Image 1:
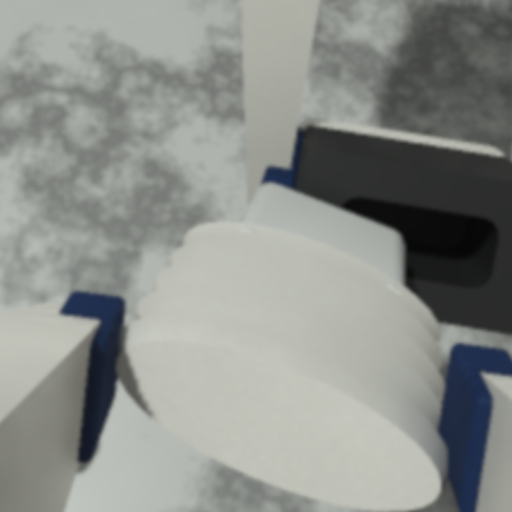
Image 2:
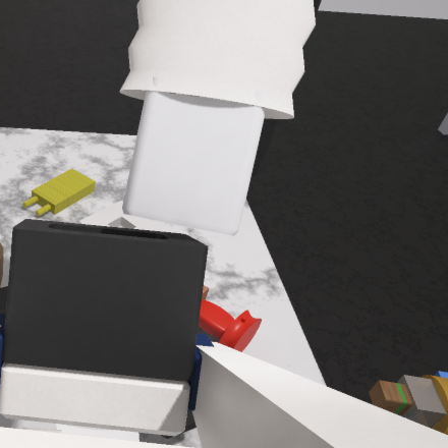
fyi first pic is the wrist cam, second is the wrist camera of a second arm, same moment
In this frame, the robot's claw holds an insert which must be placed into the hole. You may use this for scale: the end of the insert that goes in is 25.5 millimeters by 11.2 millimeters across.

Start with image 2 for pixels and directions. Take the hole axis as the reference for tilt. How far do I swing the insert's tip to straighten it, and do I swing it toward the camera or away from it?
4°, away from the camera
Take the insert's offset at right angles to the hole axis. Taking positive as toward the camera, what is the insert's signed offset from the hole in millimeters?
-2.7 mm
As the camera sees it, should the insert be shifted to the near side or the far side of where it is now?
the near side
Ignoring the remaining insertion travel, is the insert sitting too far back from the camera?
Yes.
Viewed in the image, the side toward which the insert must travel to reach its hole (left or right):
Left
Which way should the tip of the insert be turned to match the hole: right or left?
Right
